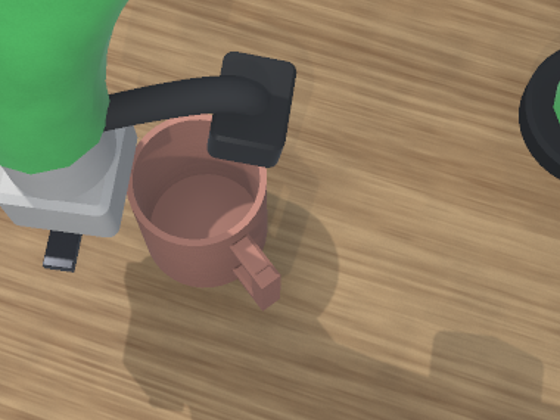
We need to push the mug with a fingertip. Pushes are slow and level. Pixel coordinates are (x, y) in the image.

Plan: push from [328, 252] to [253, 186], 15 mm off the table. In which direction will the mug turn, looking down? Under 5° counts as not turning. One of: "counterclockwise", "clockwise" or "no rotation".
counterclockwise
